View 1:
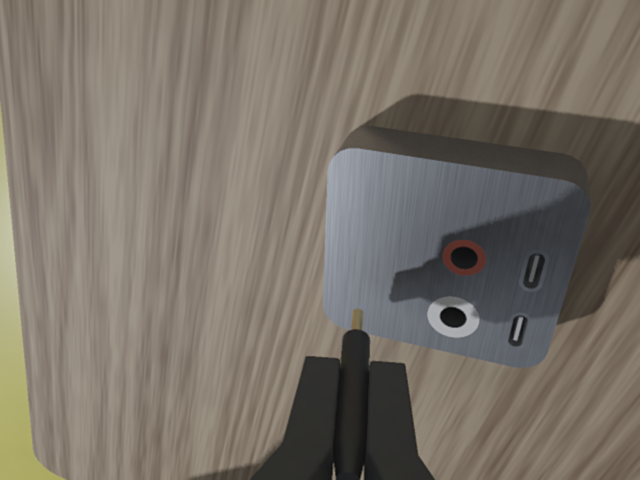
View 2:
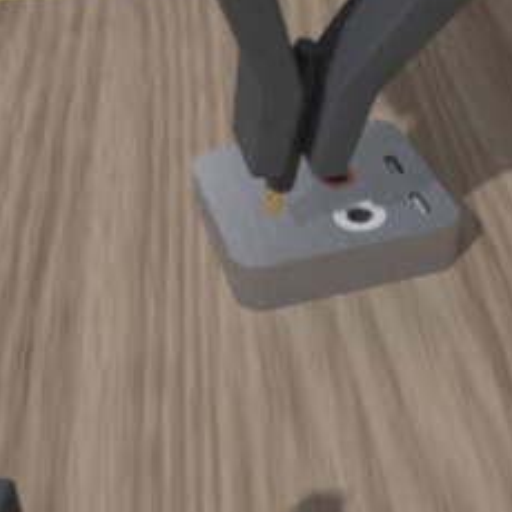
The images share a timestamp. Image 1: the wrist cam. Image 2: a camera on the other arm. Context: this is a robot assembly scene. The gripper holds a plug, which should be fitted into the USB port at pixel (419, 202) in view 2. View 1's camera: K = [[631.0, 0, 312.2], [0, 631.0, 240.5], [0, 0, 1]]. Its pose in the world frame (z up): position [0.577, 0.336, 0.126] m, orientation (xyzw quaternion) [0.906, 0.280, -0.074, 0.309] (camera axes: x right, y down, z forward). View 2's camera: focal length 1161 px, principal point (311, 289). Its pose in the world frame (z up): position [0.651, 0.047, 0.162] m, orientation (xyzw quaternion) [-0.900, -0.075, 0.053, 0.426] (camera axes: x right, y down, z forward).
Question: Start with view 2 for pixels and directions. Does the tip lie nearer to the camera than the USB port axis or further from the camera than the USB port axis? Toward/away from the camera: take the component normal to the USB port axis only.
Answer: nearer
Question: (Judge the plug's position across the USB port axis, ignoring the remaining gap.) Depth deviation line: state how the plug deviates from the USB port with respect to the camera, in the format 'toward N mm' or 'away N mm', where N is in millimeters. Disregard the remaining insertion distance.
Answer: toward 11.2 mm
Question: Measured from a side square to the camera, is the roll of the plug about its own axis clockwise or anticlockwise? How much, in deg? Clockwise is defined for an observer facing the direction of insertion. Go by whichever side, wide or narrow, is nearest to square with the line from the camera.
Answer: 23.9° anticlockwise
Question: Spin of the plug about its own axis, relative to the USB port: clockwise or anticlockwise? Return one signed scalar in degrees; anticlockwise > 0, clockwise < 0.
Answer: 0.0
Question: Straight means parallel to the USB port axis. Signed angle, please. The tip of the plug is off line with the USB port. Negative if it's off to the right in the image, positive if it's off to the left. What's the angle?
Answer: 13.8°
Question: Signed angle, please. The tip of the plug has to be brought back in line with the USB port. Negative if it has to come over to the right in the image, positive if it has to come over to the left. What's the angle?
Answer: -13.8°
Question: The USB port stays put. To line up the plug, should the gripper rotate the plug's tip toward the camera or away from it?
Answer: Rotate the tip 2.4° toward the camera.
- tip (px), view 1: (357, 320)
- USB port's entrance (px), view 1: (518, 331)
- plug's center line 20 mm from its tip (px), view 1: (353, 394)
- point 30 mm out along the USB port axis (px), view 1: (510, 435)
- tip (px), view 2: (270, 204)
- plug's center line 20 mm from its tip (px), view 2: (288, 127)
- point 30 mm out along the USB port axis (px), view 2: (423, 83)
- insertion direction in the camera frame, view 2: [0.03, 0.77, 0.63]
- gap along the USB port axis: 0.79 cm
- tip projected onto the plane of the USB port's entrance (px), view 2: (272, 234)
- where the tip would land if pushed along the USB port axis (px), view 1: (365, 299)
